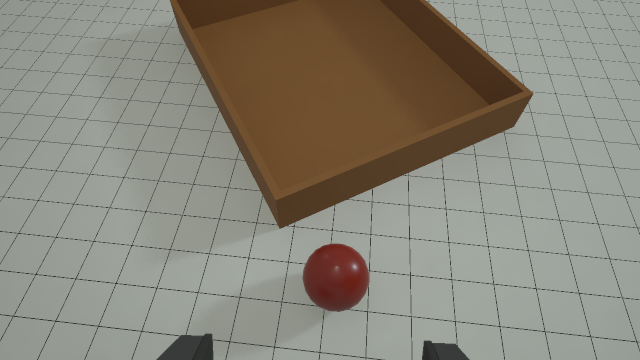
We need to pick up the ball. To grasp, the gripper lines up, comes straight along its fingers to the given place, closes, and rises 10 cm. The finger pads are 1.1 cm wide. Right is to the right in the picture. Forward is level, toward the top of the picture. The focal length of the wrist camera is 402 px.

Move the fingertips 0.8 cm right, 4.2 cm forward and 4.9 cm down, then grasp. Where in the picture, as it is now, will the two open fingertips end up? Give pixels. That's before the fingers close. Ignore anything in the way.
[266, 275] and [401, 279]

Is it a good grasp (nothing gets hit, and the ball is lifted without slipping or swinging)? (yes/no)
yes

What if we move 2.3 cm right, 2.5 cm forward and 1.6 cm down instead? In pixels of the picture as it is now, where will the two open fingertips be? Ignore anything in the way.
[297, 286] and [466, 291]
